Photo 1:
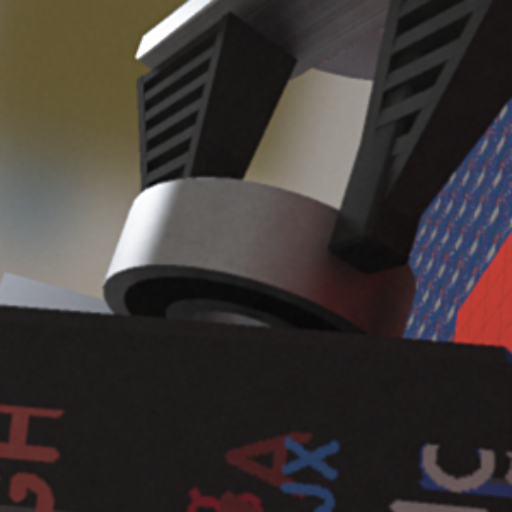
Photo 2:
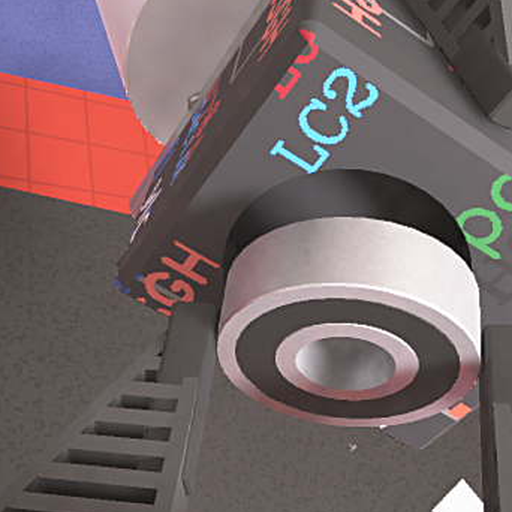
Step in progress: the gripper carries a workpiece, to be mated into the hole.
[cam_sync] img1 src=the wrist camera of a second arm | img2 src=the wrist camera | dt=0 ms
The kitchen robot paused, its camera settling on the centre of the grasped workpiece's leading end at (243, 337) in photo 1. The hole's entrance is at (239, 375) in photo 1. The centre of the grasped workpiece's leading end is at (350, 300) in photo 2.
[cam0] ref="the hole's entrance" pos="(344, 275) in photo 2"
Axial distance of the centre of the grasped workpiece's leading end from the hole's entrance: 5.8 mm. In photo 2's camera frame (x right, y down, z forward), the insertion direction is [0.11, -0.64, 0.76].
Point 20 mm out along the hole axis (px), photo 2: (341, 355)
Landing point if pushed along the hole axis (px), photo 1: (240, 377)

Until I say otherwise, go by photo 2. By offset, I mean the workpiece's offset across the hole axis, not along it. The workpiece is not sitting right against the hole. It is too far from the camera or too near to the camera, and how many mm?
Too far from the camera, by 0.8 mm.

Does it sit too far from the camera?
Yes.

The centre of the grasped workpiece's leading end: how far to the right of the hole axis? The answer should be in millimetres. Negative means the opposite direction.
1.1
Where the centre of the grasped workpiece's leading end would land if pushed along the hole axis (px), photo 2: (350, 279)
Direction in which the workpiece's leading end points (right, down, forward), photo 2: [0.13, -0.80, 0.58]

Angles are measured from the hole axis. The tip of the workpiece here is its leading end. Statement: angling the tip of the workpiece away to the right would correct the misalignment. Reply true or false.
false

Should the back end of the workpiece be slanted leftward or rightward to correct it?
It should be slanted rightward.
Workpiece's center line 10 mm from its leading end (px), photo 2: (346, 350)

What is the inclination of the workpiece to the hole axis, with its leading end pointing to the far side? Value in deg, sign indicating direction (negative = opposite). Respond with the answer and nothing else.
-14

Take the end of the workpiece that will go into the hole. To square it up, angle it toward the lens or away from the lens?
Away from the lens
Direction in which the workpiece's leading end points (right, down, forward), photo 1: [-0.32, 0.92, -0.23]
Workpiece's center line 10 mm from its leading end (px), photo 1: (264, 274)
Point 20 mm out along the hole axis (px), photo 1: (252, 237)

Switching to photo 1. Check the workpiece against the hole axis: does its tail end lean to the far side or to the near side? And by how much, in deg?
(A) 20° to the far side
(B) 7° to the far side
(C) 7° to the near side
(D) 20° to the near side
B

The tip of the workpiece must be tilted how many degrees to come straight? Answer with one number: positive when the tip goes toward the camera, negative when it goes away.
-7°
